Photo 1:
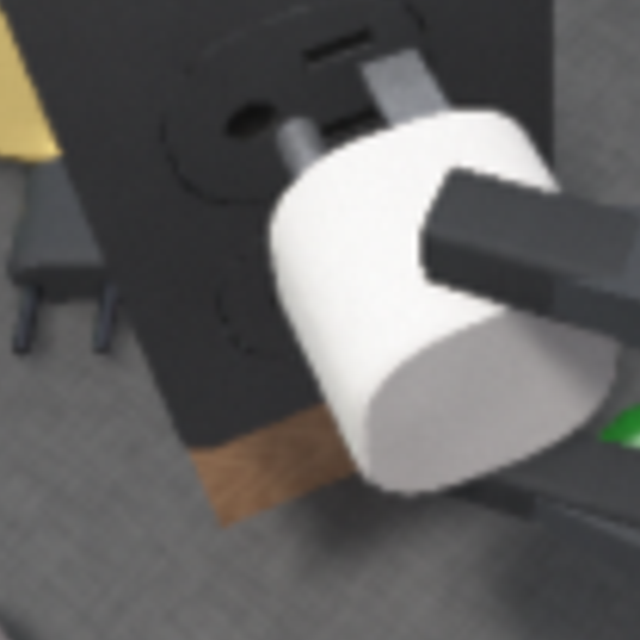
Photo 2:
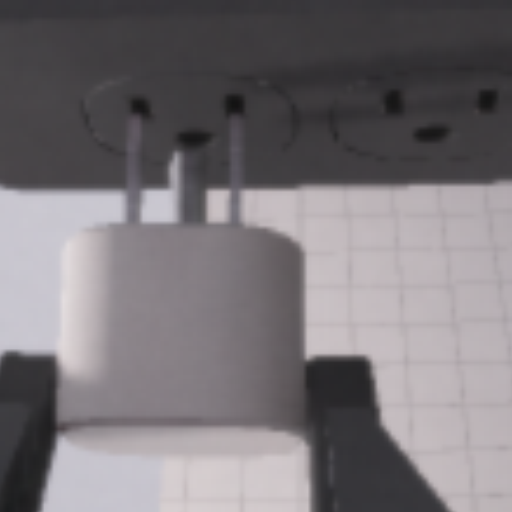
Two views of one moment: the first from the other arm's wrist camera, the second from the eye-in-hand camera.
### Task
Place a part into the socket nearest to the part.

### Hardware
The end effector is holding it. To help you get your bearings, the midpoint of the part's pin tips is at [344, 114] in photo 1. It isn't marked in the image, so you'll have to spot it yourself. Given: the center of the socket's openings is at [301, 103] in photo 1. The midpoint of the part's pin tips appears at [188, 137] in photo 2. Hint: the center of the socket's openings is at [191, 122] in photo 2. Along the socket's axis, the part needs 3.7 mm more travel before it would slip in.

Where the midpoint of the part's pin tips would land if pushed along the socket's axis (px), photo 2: [189, 112]
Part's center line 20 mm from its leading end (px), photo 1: [414, 246]
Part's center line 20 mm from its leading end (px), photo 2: [185, 285]
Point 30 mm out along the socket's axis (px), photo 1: [405, 305]
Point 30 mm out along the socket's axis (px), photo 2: [186, 341]
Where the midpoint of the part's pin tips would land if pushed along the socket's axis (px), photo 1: [332, 92]
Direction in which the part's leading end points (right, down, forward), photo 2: [0.00, -0.90, 0.43]

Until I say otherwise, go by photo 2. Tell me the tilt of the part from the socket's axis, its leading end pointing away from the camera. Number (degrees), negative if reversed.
0.0
